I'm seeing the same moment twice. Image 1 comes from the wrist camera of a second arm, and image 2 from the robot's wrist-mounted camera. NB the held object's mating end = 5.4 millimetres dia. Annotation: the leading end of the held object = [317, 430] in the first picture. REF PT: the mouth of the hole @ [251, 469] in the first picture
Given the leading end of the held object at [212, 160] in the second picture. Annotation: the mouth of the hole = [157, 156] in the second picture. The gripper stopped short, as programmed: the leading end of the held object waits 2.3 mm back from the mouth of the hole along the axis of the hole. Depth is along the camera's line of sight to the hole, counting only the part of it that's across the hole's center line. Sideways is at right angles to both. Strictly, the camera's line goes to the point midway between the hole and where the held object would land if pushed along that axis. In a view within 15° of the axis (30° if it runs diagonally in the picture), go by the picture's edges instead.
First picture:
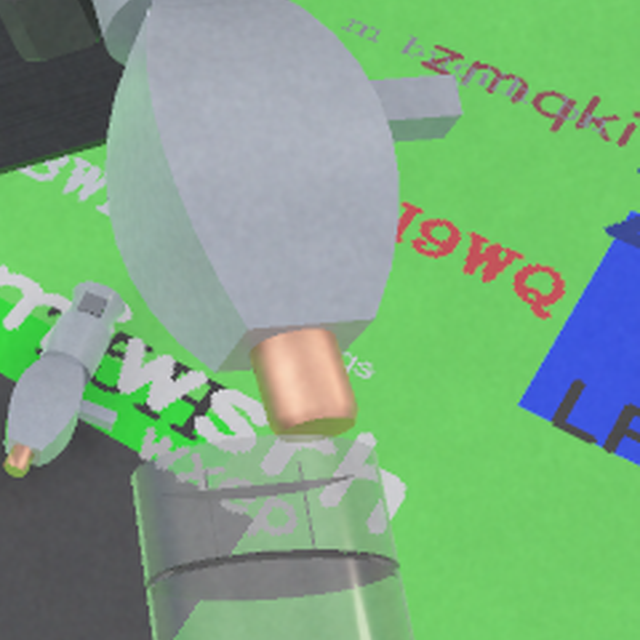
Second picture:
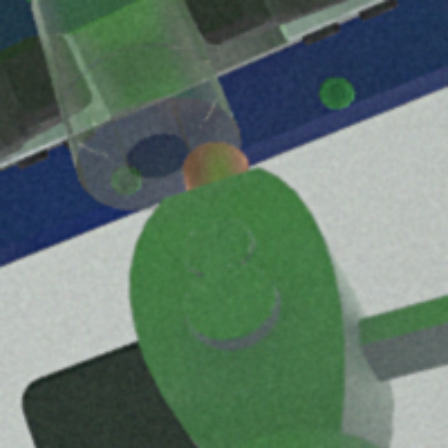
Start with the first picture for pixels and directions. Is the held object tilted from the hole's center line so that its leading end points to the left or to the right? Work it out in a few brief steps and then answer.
Leading end at [317, 430]
30 mm back along its center line: [202, 43]
If it were straight, that would be at [241, 28]
The difference has a component of 40.5 px to the left
At about 14.82 px/mm, that's 40.5 / 14.82 = 2.7 mm
Its back end leans asin(2.7 / 30) = 5° that way, so its leading end points to the right
Answer: Right

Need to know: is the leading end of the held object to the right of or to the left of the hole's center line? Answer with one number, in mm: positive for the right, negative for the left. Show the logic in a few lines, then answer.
Leading end at [317, 430], hole at [251, 469]
Gap along the axis ≈ 2.3 mm
Pushed straight in, it lands at [323, 465]
Its miss has a component of 71.8 px to the right
Scale that way ≈ 17.03 px/mm
Offset = 71.8 / 17.03 = 4.2 mm
Answer: 4.2

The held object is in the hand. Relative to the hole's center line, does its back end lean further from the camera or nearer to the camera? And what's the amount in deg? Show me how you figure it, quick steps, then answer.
Leading end at [317, 430]
30 mm back along its center line: [202, 43]
If it were straight, that would be at [241, 28]
The difference has a component of 5.0 px further from the camera
At about 7.04 px/mm, that's 5.0 / 7.04 = 0.7 mm
Its back end leans asin(0.7 / 30) = 1° that way, so its leading end points nearer to the camera
Answer: Further, 1°
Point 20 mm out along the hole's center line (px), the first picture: [204, 186]
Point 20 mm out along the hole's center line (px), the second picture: [219, 335]
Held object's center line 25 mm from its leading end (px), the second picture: [274, 399]
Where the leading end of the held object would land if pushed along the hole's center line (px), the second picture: [205, 142]
